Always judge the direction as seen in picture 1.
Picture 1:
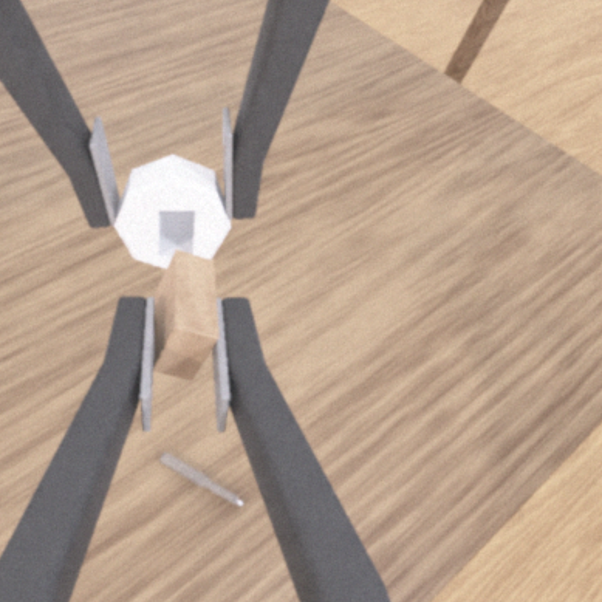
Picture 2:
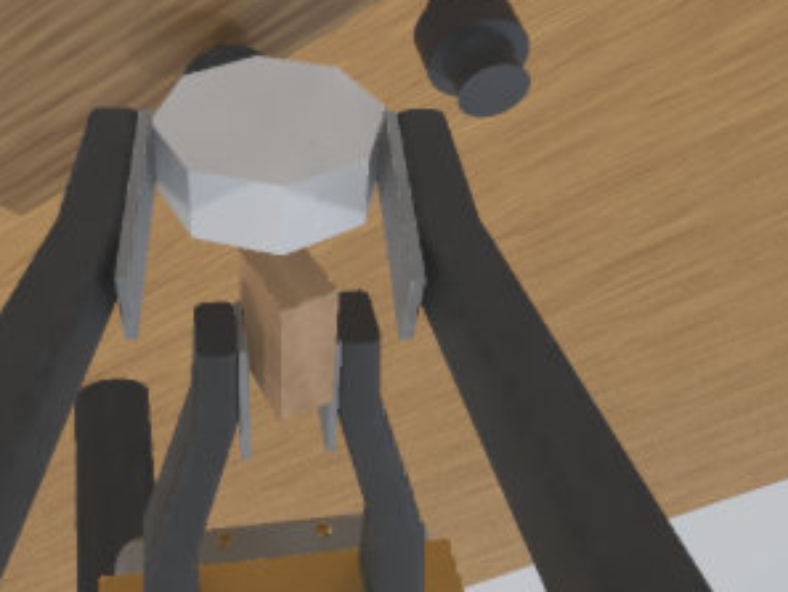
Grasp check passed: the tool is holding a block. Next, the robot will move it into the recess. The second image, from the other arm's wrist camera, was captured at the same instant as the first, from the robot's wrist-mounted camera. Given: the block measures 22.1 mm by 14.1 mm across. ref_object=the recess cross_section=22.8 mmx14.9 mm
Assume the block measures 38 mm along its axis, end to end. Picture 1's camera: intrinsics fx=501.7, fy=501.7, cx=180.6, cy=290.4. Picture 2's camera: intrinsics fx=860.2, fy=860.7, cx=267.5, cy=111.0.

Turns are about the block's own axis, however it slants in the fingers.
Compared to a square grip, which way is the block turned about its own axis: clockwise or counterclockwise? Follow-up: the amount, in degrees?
20° clockwise
